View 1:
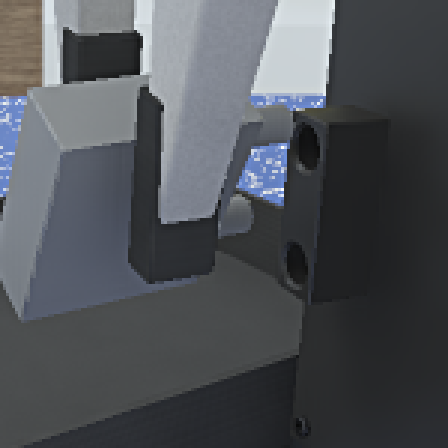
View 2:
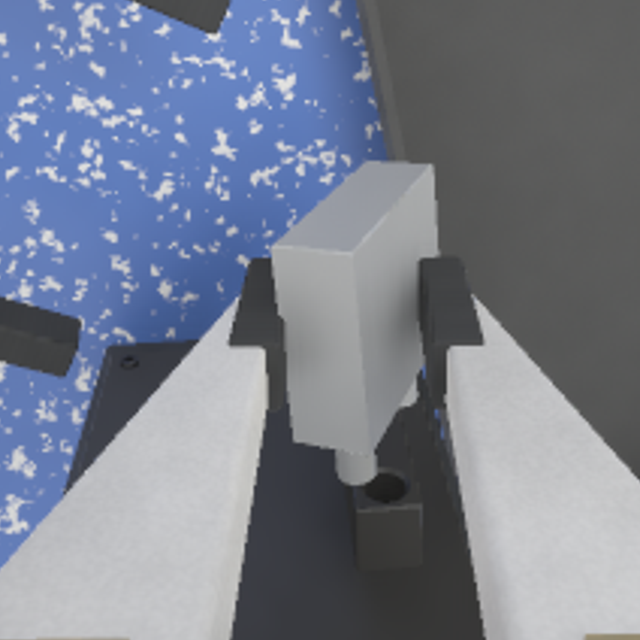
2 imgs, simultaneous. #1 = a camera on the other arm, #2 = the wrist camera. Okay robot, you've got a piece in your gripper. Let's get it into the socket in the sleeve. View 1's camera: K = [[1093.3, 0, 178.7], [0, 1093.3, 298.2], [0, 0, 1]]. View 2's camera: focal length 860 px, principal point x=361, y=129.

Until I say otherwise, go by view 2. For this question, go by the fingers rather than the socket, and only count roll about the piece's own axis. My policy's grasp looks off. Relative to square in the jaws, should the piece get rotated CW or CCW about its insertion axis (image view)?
CCW
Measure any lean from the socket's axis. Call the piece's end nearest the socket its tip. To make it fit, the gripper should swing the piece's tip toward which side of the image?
Left
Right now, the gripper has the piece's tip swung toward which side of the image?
Right
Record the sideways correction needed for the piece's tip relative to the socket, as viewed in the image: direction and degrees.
Left, 5°
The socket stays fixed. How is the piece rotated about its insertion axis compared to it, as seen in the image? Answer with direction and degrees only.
clockwise 28 degrees
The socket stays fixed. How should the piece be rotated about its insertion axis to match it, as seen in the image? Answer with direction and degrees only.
counterclockwise 28 degrees
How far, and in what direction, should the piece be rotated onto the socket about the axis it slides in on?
28 degrees counterclockwise
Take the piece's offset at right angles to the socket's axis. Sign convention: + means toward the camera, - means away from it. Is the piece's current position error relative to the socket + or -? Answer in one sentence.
The error is +.
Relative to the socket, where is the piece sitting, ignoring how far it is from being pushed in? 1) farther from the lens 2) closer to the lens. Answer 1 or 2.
2
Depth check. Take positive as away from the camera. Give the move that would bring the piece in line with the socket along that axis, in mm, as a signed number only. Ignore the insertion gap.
+8
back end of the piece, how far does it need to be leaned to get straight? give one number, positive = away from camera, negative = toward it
-2°
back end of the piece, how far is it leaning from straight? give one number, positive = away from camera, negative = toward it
+2°
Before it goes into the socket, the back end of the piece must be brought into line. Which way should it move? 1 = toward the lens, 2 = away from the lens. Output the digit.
1
